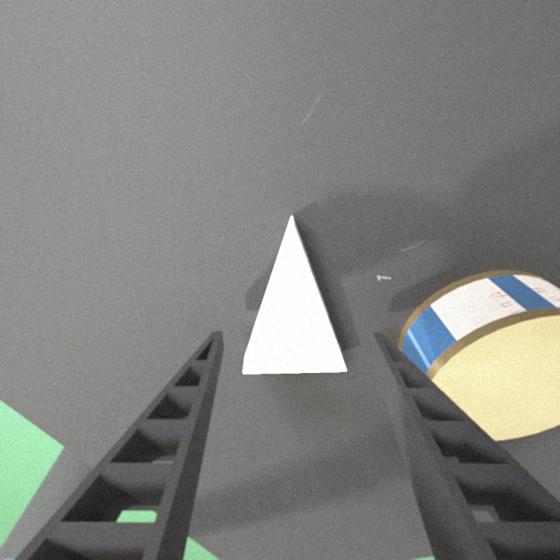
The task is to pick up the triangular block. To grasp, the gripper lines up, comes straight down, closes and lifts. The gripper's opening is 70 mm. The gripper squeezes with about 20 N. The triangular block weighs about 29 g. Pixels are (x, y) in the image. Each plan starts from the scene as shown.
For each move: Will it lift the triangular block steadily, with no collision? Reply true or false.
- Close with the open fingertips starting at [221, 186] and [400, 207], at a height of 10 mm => false
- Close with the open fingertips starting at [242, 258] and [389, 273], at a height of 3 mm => true
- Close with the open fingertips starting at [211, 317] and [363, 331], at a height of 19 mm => false
